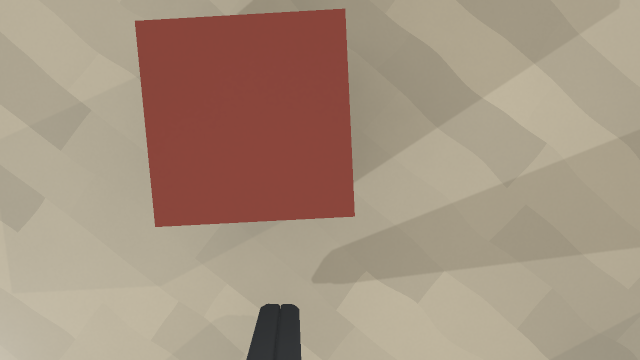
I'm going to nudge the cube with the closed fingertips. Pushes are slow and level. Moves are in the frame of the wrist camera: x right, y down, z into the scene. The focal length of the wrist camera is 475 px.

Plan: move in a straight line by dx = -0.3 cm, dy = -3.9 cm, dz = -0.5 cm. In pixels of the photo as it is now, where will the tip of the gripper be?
[267, 157]

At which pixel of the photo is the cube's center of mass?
[260, 121]

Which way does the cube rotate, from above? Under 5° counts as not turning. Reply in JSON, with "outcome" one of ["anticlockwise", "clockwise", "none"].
{"outcome": "none"}

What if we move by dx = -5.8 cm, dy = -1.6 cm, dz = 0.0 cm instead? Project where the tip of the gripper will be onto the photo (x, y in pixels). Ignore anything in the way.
[54, 247]

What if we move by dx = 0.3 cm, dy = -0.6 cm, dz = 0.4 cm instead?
[294, 282]
